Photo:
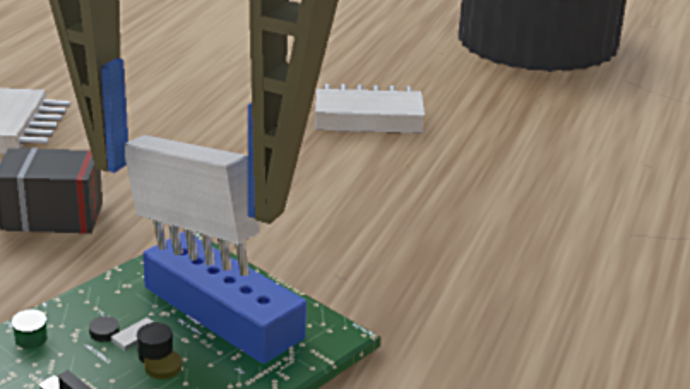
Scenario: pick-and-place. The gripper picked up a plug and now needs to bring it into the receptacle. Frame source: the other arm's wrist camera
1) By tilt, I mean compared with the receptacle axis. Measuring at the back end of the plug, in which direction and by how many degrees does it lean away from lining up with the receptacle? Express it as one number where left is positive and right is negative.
+8°

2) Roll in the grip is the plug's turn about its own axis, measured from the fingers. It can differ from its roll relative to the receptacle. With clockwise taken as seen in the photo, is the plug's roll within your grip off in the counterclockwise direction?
No

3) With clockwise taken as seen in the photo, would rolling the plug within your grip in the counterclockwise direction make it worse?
No

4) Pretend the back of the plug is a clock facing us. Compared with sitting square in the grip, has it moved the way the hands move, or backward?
It has moved the way the hands move, 12°.

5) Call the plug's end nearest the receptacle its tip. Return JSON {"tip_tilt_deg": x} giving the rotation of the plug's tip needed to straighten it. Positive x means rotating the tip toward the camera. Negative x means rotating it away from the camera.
{"tip_tilt_deg": -8}

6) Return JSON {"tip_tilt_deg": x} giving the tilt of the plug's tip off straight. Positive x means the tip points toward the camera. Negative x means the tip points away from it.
{"tip_tilt_deg": 8}

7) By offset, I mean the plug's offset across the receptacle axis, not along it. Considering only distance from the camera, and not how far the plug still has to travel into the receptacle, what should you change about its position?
Move it farther from the camera

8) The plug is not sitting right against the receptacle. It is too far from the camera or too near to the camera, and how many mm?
Too near to the camera, by 3.9 mm.

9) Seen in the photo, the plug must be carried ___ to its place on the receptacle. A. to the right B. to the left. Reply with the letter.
A

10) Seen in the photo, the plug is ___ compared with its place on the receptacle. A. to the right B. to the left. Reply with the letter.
B
